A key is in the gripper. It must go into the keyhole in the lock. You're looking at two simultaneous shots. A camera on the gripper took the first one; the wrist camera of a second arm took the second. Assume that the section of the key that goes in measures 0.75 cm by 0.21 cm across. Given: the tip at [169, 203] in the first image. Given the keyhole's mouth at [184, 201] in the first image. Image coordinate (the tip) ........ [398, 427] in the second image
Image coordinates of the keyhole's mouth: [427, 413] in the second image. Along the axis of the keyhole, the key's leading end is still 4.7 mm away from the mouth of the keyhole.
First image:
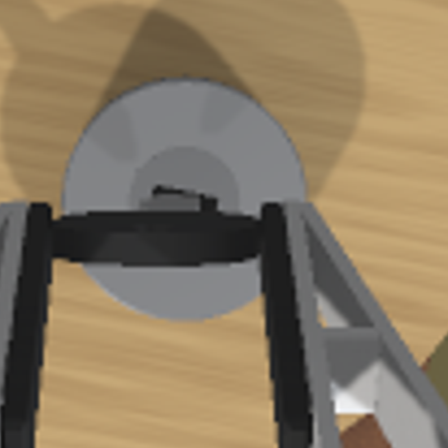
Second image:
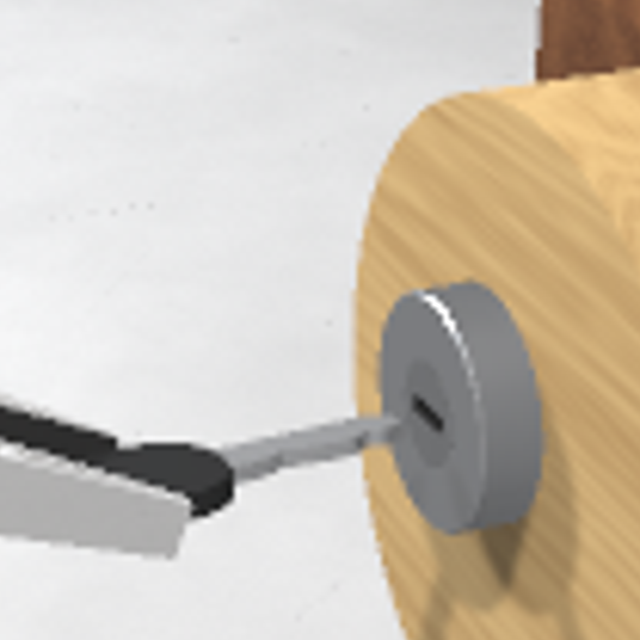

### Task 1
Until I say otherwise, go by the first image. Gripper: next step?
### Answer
Swing the key's rear end 3 degrees to the right, pivoting on its tip. Twist it 12 degrees clockwise, as seen from its rear end. Move the key 1.8 mm to the right. Then push it straight in.
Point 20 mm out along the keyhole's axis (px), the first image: [187, 223]
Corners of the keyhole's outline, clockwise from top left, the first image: [154, 184], [219, 197], [214, 218], [150, 205]
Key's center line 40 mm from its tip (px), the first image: [152, 245]
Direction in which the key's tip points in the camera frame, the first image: [0.05, -0.06, 1.00]
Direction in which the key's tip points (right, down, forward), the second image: [0.90, -0.22, 0.38]
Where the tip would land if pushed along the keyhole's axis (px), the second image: [434, 420]
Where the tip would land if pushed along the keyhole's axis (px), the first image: [169, 198]
